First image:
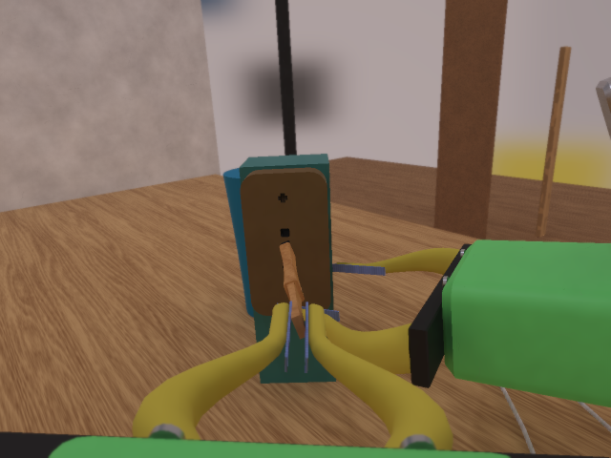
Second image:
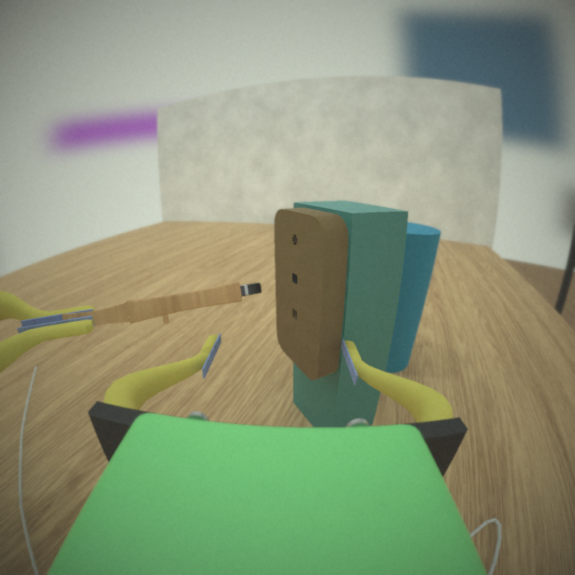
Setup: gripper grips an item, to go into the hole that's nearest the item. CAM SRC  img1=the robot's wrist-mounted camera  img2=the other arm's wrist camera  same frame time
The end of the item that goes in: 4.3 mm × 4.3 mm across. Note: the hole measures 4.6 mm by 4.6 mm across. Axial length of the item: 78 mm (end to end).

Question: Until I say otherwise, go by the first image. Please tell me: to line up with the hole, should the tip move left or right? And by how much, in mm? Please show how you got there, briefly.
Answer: Tip at (286, 245), hole at (285, 232)
Gap along the axis ≈ 18.3 mm
Pushed straight in, it lands at (288, 232)
Its miss has a component of 3.7 px right
Scale that way ≈ 2.01 px/mm
Offset = 3.7 / 2.01 = 1.8 mm
=> left, 1.8 mm
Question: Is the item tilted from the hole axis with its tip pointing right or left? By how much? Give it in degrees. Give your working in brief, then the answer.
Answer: Tip at (286, 245)
50 mm back along its center line: (293, 288)
If it were straight, that would be at (276, 297)
The difference has a component of 14.4 px right
At about 2.92 px/mm, that's 14.4 / 2.92 = 4.9 mm
Its tail end leans asin(4.9 / 50) = 6° that way, so its tip points left
=> left, 6°
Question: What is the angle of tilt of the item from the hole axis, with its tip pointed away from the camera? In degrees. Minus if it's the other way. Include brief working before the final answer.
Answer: Tip at (286, 245)
50 mm back along its center line: (293, 288)
If it were straight, that would be at (276, 297)
The difference has a component of 11.8 px toward the camera
At about 2.62 px/mm, that's 11.8 / 2.62 = 4.5 mm
Its tail end leans asin(4.5 / 50) = 5° that way, so its tip points away from the camera
=> 5
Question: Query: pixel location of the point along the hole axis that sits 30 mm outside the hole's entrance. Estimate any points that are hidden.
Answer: (280, 255)
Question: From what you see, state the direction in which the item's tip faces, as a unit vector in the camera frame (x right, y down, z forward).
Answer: [-0.09, -0.25, 0.96]
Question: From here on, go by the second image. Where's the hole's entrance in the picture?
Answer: (294, 278)
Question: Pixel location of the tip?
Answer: (258, 287)
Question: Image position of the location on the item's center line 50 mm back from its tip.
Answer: (137, 310)
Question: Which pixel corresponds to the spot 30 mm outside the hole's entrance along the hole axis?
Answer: (230, 291)
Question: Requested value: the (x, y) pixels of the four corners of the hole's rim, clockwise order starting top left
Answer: (292, 272), (297, 275), (297, 285), (292, 281)
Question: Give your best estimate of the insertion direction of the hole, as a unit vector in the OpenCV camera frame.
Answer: [0.89, -0.18, 0.43]
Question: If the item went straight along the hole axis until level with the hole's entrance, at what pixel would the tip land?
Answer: (296, 280)
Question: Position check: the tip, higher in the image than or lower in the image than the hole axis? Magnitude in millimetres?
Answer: lower, 0.9 mm
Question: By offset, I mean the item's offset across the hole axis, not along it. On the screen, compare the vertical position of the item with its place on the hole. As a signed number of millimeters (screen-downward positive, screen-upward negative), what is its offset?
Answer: +0.9 mm
